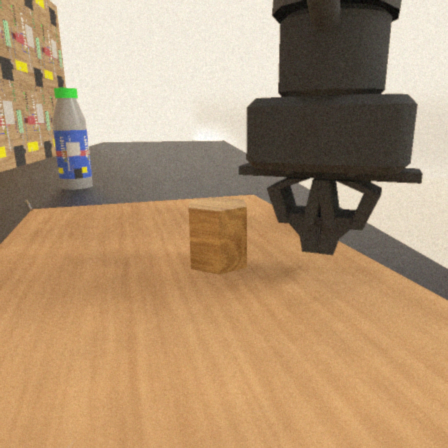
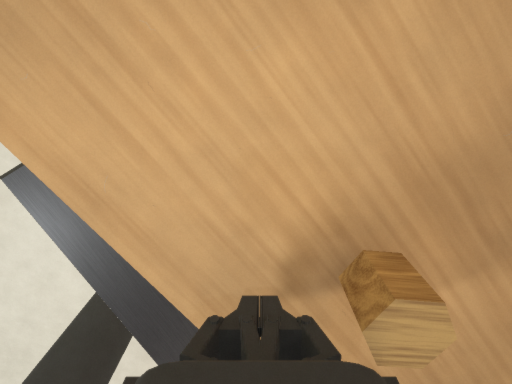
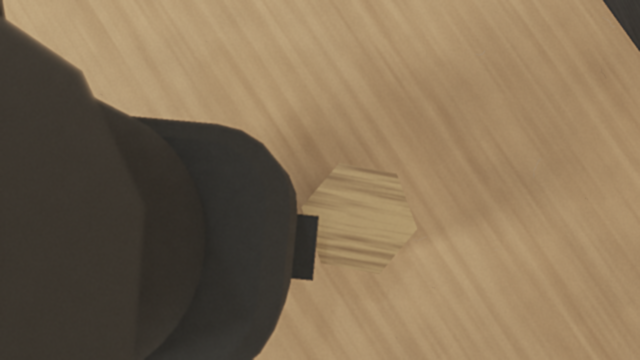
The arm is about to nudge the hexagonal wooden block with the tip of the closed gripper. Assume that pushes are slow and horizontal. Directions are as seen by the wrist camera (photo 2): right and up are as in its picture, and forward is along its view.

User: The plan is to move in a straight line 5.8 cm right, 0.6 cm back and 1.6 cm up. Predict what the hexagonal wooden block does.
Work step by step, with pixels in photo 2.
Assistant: The push goes from [259, 313] to [370, 287].
In photo 2, it goes mostly right.
The center of mass is at [390, 304]. Projected to the push's height, it's at [386, 297].
The push's line passes above the center of mass.
Pushing right, above the center of mass, turns it clockwise.
Answer: It slides, and turns clockwise by about 25° (seen from above).
